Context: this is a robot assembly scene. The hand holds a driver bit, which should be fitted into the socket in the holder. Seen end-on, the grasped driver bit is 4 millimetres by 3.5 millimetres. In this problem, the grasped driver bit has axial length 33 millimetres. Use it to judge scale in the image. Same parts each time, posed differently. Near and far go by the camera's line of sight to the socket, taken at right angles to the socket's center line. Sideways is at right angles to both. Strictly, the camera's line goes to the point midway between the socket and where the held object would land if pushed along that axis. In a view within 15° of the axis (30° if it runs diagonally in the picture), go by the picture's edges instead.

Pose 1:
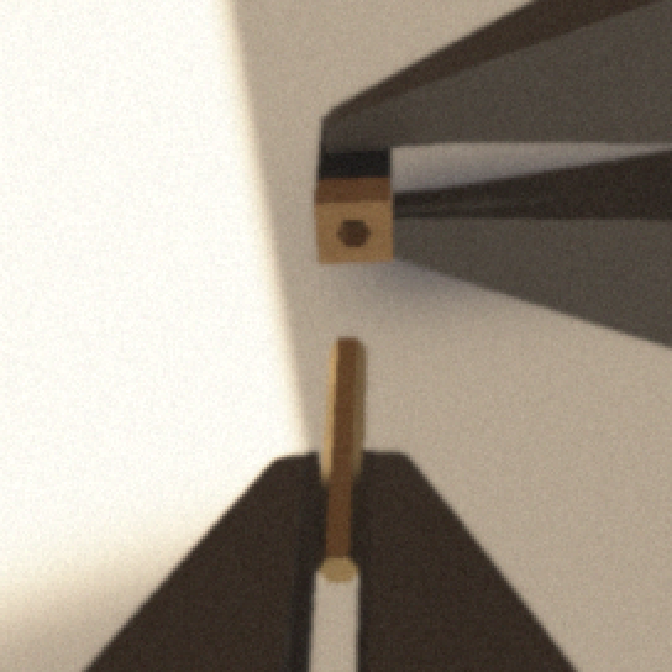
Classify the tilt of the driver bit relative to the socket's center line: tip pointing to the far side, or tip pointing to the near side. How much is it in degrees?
0°
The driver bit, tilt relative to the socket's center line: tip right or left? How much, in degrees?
0°
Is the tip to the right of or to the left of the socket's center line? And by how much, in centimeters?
0.00 cm
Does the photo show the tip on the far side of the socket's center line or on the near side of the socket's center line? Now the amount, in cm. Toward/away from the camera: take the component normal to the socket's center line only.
0.00 cm
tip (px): (348, 348)
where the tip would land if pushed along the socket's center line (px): (353, 233)

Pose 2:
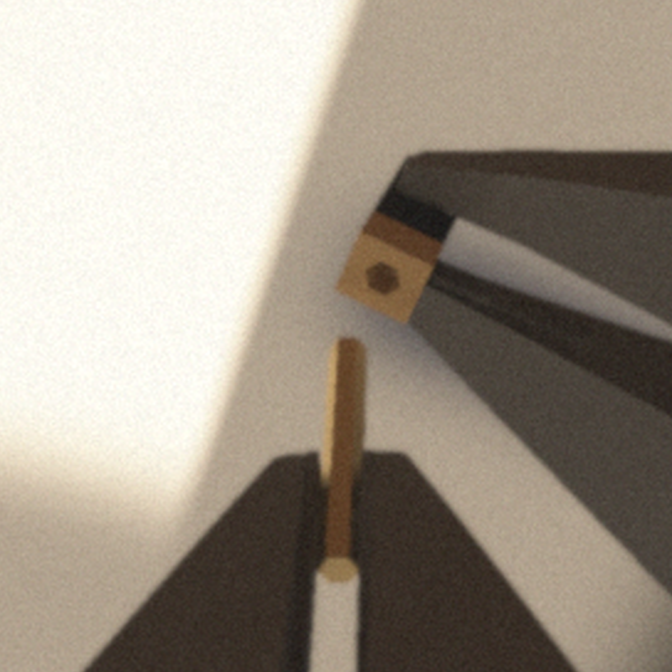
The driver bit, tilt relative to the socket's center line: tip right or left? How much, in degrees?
left, 15°
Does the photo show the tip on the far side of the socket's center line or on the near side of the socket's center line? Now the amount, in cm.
far side, 0.14 cm
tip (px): (348, 348)
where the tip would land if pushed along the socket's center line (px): (380, 289)

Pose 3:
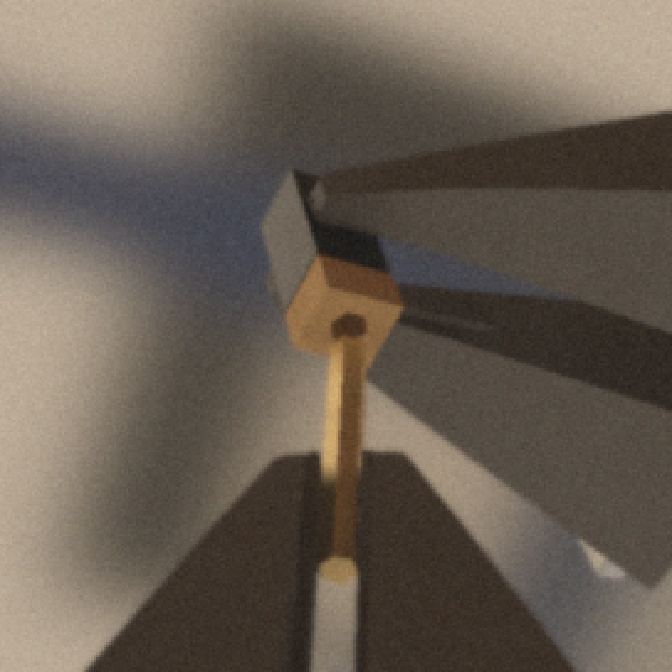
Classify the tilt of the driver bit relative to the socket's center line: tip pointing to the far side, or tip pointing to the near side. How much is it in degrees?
far side, 7°
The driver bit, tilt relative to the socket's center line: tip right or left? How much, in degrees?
right, 12°
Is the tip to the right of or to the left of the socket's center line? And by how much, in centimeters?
left, 0.07 cm
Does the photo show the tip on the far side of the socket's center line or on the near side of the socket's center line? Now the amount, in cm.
far side, 0.08 cm
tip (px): (348, 348)
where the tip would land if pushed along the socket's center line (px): (344, 335)
